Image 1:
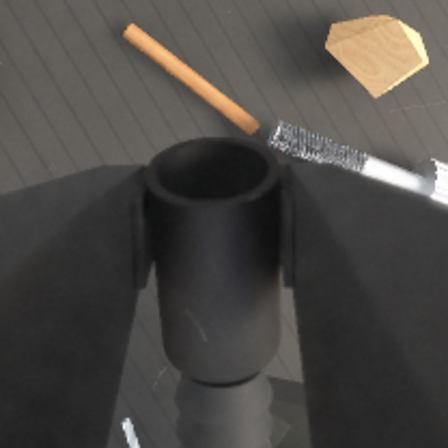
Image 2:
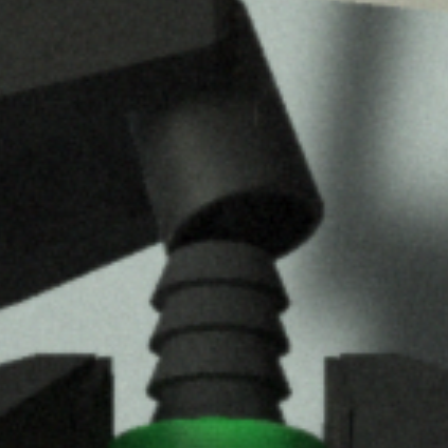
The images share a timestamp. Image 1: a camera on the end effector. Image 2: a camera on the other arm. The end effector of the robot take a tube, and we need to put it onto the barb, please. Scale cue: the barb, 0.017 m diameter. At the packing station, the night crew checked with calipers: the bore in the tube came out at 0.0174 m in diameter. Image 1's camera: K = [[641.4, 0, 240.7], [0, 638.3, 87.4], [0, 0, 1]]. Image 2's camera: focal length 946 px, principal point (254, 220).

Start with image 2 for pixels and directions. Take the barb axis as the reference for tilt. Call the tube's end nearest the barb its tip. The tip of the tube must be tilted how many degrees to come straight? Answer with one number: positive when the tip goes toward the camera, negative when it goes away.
-5°
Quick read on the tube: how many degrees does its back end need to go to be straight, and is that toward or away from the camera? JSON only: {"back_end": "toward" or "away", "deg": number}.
{"back_end": "toward", "deg": 5}
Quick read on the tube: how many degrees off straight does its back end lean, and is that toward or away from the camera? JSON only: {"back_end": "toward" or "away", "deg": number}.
{"back_end": "away", "deg": 5}
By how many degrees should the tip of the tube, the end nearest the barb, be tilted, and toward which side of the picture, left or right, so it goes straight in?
16° to the left
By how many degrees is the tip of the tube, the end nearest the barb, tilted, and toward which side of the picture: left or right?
16° to the right
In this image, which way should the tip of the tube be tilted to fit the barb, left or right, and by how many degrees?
Left, 16 degrees
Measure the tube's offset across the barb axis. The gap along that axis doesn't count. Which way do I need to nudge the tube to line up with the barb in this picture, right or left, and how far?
Left, 3 mm
